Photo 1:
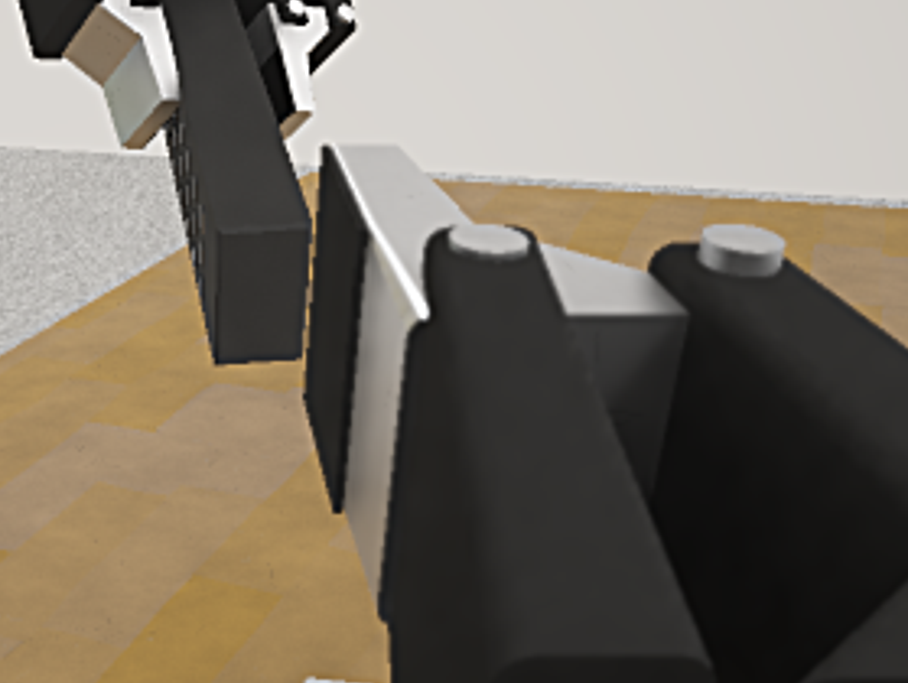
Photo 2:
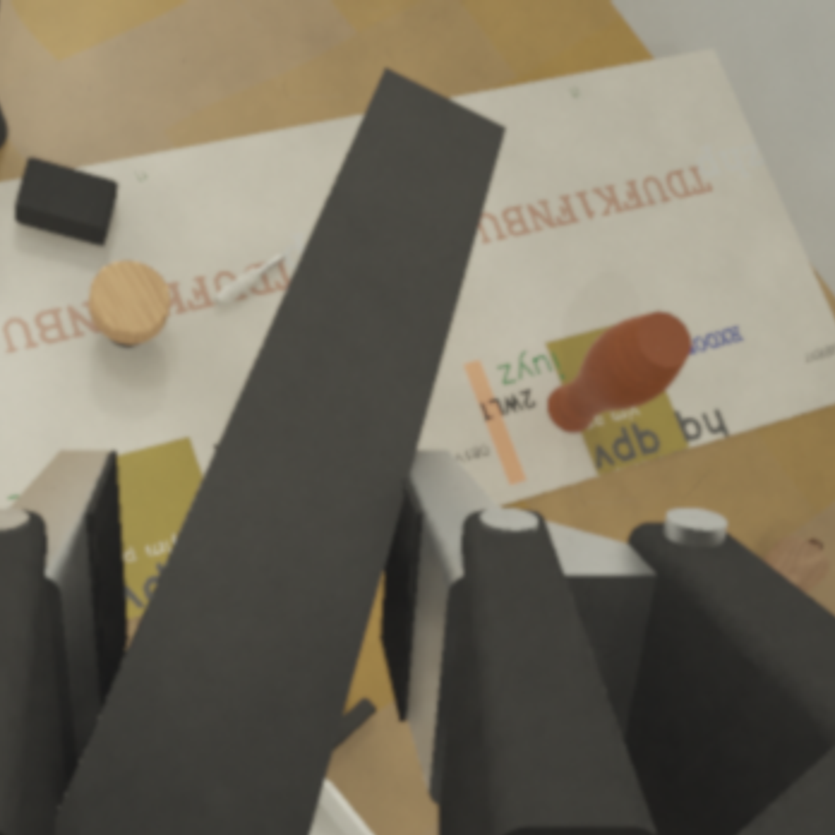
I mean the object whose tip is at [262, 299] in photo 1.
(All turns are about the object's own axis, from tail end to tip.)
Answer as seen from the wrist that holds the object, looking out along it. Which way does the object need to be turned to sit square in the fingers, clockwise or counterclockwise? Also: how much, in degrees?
counterclockwise, 18°
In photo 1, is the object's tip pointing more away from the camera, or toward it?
toward
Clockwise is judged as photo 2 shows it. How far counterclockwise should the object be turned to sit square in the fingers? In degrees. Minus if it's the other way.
+18
